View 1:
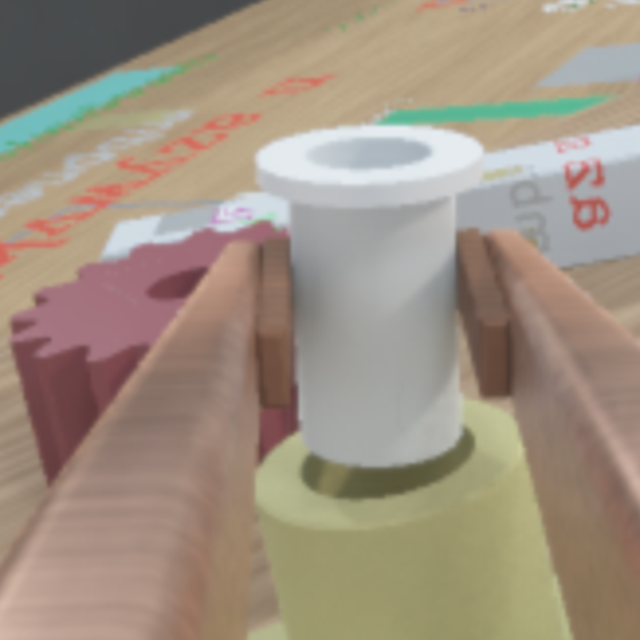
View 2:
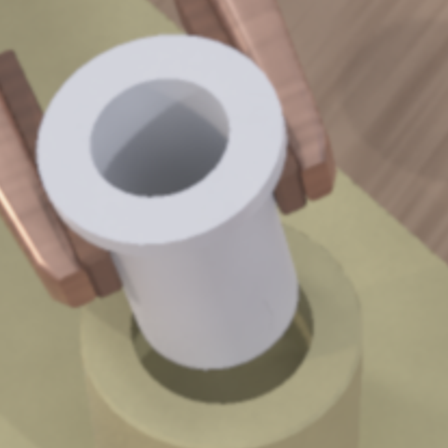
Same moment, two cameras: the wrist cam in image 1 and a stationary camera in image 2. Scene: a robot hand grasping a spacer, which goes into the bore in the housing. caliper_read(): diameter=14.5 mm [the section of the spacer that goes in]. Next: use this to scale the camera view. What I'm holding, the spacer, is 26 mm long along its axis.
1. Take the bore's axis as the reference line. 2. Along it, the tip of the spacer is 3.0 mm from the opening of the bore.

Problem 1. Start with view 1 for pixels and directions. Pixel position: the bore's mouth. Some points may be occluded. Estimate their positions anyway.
(387, 455)

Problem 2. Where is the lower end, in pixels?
(380, 431)

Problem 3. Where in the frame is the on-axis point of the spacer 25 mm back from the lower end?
(369, 162)

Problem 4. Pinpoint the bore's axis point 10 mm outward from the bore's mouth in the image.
(365, 354)

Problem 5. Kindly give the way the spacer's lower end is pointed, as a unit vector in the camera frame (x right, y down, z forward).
[0.05, 0.98, 0.21]

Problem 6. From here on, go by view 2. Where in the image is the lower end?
(216, 296)

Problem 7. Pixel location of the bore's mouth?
(222, 325)

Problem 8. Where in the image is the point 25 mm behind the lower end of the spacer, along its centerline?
(161, 142)

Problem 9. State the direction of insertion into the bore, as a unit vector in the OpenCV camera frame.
[-0.04, 0.53, 0.85]

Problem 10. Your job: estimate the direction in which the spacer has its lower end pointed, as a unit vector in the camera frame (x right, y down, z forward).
[0.10, 0.47, 0.88]

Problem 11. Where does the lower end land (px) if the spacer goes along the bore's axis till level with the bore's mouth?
(217, 314)

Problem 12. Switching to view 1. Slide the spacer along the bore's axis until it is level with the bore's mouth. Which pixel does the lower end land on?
(387, 461)

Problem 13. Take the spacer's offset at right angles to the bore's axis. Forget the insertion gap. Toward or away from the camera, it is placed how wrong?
Too much toward the camera

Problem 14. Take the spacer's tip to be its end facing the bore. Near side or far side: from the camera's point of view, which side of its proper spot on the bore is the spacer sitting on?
Near side

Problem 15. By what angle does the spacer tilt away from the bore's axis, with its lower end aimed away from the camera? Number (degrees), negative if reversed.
1

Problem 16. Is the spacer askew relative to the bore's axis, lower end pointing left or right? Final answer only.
left

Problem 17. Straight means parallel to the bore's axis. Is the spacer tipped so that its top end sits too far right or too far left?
right

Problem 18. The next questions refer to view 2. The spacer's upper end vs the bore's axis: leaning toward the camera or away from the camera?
toward
